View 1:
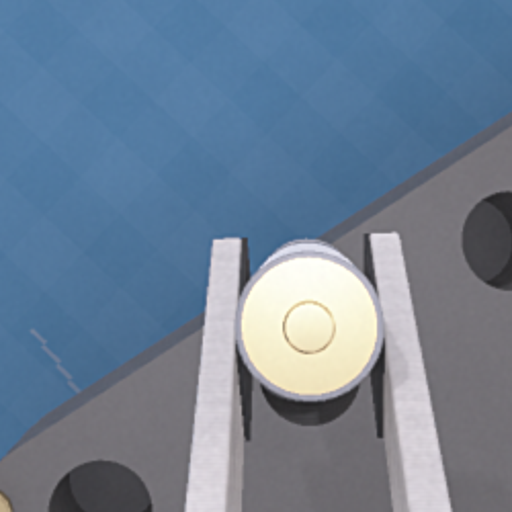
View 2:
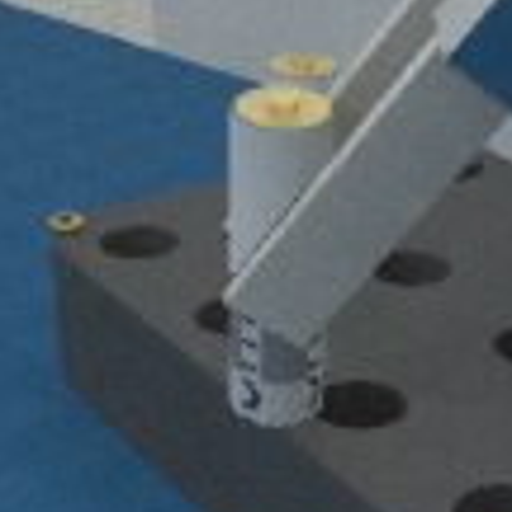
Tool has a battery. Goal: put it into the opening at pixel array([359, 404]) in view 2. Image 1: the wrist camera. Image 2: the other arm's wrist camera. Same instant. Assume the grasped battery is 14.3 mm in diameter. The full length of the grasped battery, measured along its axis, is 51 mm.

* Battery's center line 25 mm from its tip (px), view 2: x=279, y=264
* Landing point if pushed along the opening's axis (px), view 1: x=306, y=286
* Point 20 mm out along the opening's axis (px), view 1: x=328, y=396
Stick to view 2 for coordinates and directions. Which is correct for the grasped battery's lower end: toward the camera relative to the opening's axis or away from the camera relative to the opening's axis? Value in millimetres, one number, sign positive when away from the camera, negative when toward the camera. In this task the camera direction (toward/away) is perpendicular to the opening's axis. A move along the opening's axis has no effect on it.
-0.7
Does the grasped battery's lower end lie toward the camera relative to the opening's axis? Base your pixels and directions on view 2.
Yes
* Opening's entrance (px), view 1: x=310, y=374
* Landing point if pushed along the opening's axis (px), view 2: x=276, y=405
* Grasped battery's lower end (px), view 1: x=307, y=286
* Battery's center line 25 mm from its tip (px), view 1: x=308, y=302
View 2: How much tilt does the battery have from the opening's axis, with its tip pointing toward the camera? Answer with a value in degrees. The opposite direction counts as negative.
-6
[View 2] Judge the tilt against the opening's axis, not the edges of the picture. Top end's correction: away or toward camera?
away
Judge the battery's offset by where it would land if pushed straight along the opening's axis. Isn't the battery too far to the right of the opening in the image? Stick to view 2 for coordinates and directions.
No
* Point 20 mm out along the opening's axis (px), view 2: x=362, y=290
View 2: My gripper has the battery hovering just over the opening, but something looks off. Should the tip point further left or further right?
Further right.
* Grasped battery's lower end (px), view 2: x=276, y=401
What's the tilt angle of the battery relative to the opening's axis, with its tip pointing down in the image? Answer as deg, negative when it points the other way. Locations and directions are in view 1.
-1
